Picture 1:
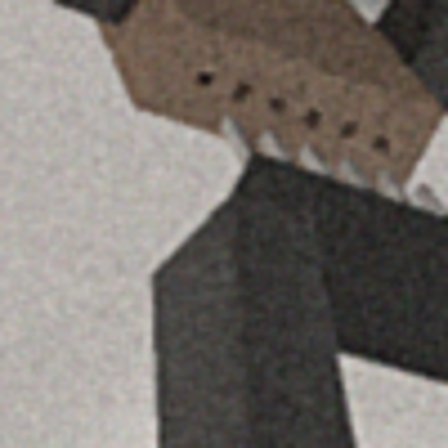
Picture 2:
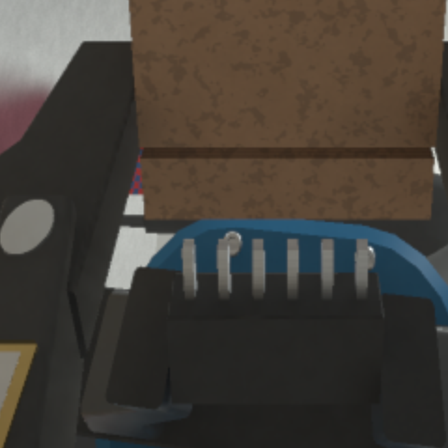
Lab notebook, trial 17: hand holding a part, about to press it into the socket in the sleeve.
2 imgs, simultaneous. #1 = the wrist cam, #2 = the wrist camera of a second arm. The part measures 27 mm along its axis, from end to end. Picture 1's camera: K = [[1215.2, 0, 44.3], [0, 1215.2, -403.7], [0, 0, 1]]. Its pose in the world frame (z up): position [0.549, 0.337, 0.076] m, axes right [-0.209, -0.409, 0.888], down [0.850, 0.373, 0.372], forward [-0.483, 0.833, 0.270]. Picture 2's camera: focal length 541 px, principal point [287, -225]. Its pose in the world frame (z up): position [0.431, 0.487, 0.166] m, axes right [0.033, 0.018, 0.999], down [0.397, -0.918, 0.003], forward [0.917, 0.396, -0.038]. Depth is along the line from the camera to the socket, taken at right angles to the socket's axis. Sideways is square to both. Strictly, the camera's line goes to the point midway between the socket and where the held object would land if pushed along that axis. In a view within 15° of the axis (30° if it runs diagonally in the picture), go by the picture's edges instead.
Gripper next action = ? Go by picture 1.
Shift the part 2.1 mm to the far side. Then slide it straight in.
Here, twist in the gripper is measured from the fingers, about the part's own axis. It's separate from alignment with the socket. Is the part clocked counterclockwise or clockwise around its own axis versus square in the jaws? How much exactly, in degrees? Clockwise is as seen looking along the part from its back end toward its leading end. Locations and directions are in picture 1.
Clockwise, 6 degrees
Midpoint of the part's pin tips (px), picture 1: [327, 158]
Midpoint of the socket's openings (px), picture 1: [296, 112]
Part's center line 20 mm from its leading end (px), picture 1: [421, 298]
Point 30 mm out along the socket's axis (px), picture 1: [426, 309]
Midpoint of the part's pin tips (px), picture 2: [275, 244]
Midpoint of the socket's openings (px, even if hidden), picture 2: [287, 177]
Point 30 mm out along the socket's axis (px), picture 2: [287, 334]
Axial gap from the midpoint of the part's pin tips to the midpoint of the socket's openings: 10.6 mm
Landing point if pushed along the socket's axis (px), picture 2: [275, 186]
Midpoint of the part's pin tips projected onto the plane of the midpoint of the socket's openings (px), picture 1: [289, 99]
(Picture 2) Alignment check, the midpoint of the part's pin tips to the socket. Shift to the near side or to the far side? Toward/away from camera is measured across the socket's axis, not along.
Far side
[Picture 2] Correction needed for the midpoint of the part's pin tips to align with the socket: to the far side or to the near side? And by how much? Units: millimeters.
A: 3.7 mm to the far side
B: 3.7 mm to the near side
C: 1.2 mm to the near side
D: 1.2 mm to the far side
D
